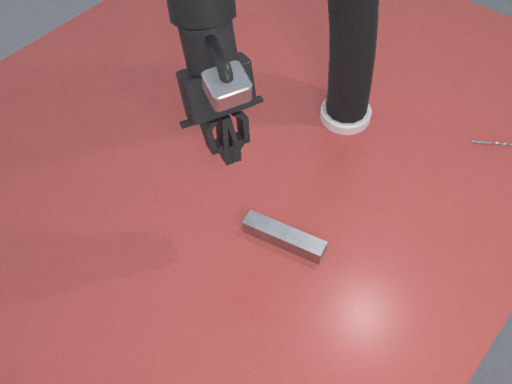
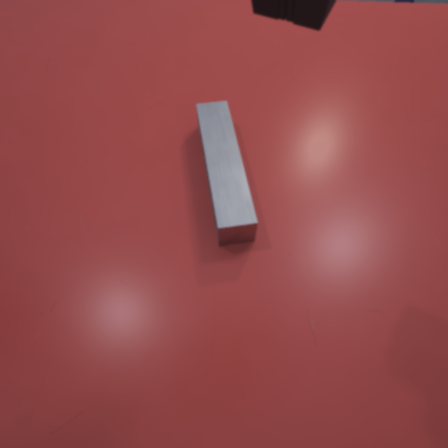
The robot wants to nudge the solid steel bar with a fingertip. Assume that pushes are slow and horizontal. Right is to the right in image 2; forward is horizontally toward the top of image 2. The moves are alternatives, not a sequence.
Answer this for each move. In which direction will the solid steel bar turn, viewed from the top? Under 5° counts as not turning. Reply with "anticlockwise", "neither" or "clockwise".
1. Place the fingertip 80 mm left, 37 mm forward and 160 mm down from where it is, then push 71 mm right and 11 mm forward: anticlockwise
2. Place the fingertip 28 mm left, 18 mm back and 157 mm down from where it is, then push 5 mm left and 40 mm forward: neither
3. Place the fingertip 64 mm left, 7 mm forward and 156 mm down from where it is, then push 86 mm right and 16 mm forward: anticlockwise
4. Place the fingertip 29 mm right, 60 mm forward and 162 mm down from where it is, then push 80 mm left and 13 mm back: clockwise
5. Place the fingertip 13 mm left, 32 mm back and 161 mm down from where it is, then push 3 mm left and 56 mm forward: neither
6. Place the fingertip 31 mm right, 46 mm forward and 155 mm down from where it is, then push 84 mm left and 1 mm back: clockwise
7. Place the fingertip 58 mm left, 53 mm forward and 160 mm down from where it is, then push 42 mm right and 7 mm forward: anticlockwise
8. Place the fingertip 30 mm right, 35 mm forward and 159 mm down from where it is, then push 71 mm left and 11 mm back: clockwise
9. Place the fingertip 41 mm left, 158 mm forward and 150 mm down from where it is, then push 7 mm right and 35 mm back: neither
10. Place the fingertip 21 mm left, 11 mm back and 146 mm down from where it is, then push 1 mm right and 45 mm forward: neither
